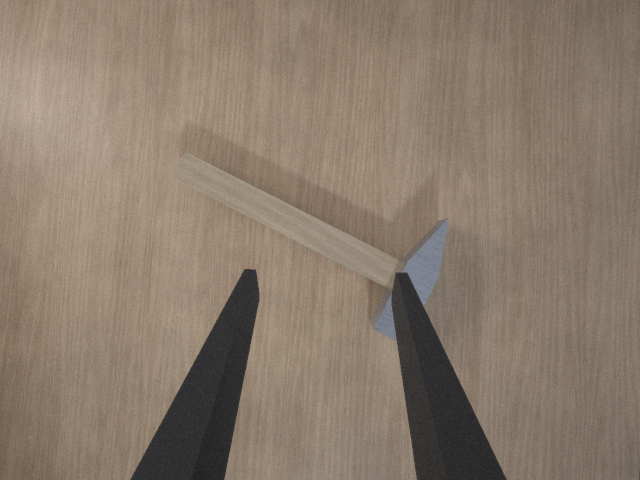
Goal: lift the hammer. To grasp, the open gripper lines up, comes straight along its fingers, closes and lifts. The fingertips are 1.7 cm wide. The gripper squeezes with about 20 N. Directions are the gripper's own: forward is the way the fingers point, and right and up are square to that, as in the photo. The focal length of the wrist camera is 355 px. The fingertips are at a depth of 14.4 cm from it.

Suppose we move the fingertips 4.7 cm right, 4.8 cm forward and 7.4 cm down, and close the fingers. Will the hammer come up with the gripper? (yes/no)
yes
